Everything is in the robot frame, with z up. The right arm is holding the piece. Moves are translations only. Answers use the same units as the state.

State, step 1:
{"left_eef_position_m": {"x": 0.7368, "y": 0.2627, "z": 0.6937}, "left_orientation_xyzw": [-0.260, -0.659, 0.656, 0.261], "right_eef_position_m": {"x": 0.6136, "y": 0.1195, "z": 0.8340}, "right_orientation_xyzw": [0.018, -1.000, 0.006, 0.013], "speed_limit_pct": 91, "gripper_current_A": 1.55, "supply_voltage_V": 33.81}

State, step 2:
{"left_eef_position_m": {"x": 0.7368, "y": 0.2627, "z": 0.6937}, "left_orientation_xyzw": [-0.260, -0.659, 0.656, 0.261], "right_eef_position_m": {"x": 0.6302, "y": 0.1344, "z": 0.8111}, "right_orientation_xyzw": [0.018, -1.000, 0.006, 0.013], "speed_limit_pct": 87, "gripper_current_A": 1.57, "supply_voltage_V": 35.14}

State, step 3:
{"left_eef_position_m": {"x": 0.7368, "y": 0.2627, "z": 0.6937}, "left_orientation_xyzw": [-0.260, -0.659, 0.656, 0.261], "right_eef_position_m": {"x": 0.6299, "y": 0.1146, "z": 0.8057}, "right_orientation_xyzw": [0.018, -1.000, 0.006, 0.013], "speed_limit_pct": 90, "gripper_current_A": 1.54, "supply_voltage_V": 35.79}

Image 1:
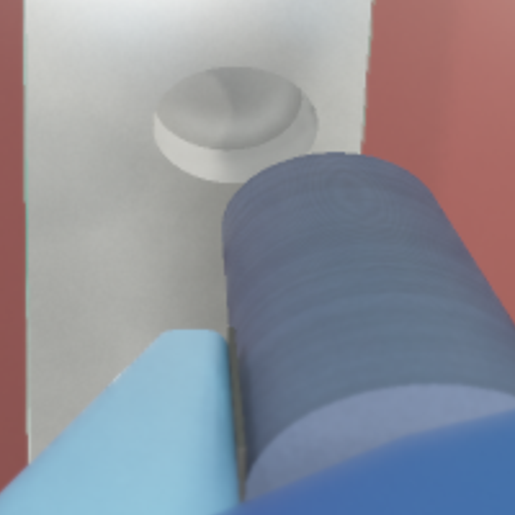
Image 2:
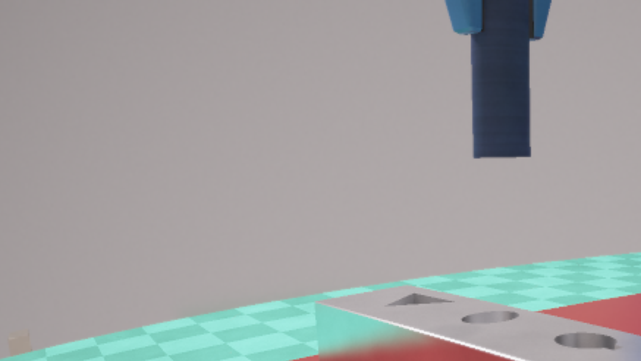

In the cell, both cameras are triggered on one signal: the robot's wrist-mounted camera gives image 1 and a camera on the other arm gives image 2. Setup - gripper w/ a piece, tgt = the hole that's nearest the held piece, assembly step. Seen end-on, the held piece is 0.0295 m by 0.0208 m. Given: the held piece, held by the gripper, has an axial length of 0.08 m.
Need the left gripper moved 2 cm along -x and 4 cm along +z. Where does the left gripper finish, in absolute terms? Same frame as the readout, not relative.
{"x": 0.7168, "y": 0.2627, "z": 0.7337}
